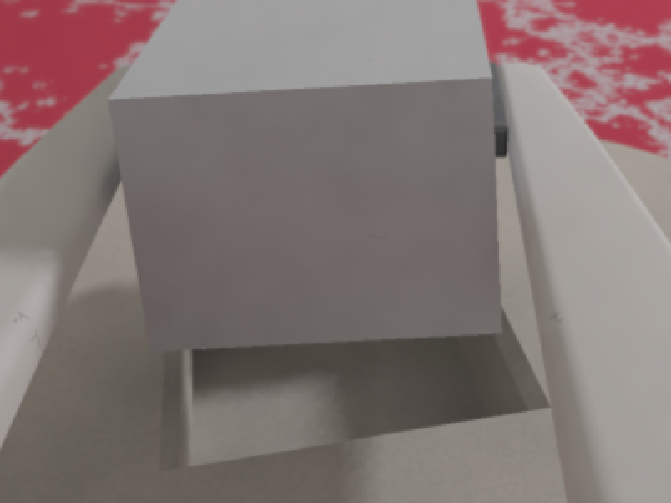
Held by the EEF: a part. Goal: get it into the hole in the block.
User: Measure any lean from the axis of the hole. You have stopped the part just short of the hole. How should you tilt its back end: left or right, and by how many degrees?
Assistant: Right, 2.5°
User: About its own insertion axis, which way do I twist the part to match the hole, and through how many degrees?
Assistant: Counterclockwise, through 11.5 degrees.
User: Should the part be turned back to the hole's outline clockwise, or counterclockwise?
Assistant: counterclockwise
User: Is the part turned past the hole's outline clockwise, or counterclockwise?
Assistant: clockwise
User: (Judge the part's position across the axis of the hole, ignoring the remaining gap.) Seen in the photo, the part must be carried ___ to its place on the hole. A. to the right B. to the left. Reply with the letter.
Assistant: B
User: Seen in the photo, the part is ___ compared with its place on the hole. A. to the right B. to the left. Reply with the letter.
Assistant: A
